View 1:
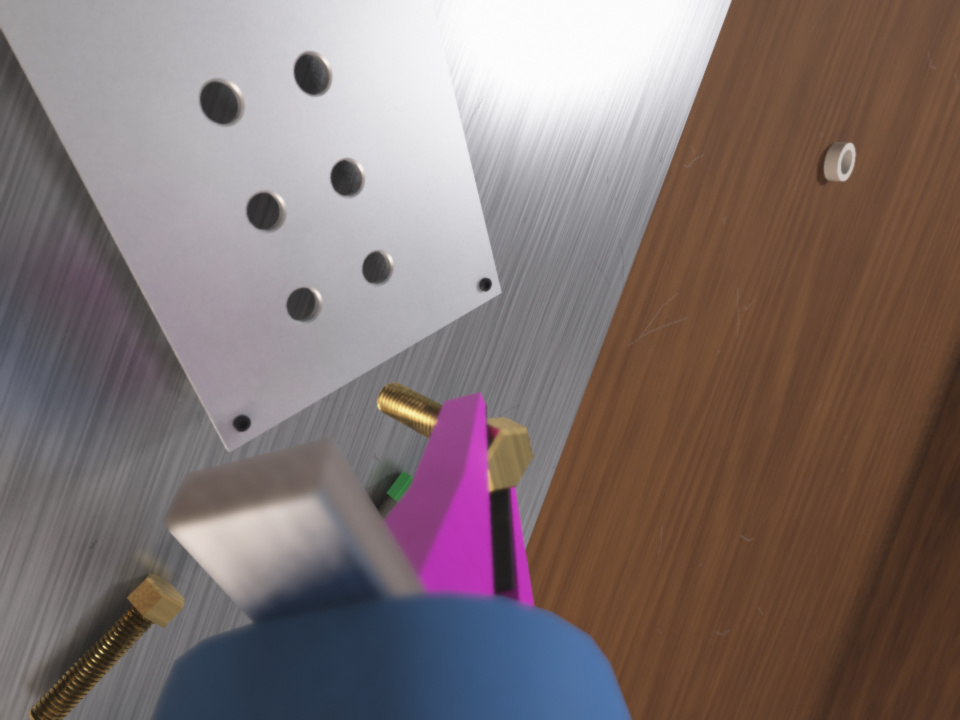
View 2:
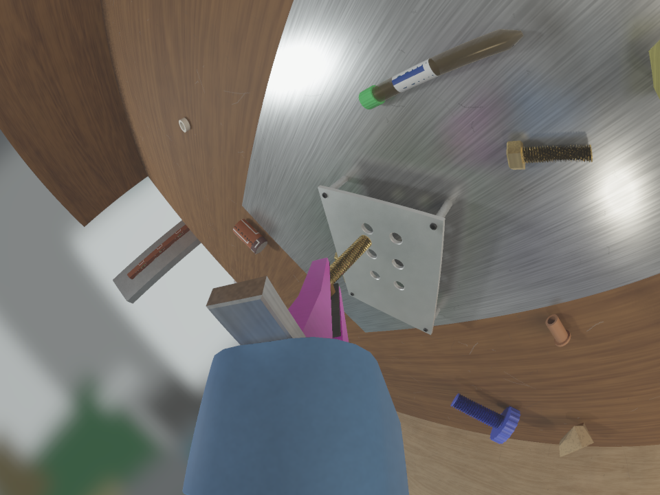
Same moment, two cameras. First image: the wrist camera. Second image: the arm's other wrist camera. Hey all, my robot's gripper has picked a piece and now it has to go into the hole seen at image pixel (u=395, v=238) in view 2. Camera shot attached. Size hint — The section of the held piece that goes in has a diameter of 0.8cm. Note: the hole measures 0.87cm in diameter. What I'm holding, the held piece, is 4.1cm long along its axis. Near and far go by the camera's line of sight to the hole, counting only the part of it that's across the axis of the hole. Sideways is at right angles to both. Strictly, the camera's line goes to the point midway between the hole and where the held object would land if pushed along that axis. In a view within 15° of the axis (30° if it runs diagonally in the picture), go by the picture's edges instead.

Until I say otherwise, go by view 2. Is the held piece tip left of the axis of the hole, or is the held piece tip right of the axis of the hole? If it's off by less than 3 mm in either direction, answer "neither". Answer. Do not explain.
Left

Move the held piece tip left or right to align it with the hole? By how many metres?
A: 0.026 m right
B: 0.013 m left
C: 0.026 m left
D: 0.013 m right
D

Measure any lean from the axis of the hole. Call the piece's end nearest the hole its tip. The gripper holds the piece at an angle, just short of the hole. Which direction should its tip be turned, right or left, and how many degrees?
Left, 2 degrees

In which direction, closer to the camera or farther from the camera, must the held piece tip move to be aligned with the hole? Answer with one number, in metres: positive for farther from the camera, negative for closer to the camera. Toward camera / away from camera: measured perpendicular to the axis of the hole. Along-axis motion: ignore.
0.015

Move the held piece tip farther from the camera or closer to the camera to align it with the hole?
Farther
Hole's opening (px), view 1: (304, 305)
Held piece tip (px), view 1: (390, 397)
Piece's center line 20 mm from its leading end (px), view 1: (443, 425)
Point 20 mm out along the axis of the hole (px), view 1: (342, 322)
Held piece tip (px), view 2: (366, 240)
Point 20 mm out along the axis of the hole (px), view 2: (379, 259)
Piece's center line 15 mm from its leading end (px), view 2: (348, 257)
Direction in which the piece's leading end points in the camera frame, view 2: [0.66, -0.60, 0.46]
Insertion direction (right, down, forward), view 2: [0.63, -0.62, 0.47]
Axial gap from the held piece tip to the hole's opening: 0.026 m
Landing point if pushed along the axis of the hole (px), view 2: (390, 213)
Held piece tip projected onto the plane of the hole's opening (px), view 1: (337, 368)

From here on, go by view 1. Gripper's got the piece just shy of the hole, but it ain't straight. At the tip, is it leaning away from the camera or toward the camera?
Toward

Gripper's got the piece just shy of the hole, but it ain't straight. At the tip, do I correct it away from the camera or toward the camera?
Away
